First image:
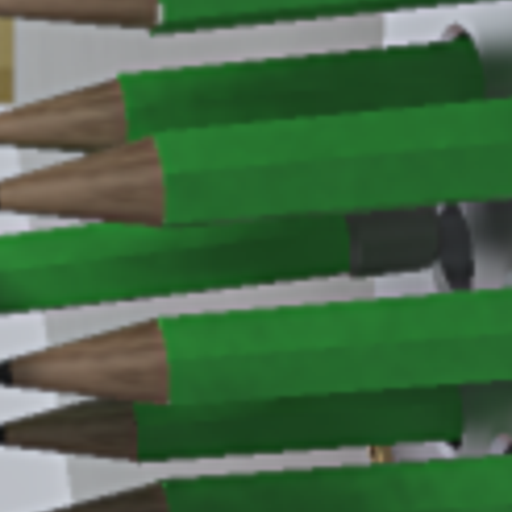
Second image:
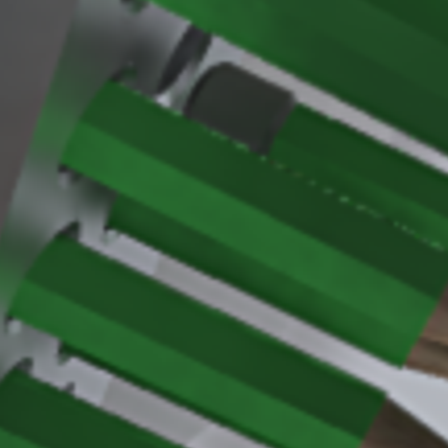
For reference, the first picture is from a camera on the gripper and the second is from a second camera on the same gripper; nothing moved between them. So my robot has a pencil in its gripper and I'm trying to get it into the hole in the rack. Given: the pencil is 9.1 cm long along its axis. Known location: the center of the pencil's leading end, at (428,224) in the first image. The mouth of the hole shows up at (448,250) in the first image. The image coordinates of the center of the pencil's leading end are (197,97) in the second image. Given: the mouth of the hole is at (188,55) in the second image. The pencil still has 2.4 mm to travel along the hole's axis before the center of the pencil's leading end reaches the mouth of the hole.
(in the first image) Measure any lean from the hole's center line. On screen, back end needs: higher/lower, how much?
Higher, 1.9°
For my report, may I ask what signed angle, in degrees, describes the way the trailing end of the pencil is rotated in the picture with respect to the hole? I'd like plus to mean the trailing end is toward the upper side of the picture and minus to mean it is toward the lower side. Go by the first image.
-1.9°
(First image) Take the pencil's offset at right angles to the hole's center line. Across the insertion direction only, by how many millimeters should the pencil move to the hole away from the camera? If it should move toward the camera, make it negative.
+2.1 mm
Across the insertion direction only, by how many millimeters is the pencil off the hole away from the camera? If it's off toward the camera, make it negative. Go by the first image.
-2.1 mm
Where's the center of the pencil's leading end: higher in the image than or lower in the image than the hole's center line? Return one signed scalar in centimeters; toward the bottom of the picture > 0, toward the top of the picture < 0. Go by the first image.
-0.29
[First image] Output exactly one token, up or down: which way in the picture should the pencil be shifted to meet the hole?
down
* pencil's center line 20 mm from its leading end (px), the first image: (226,248)
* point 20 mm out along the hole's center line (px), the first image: (248,267)
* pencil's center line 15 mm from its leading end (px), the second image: (338,164)
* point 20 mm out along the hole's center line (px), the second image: (375,151)
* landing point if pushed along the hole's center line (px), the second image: (174,86)
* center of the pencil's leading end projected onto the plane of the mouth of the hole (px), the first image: (453,222)
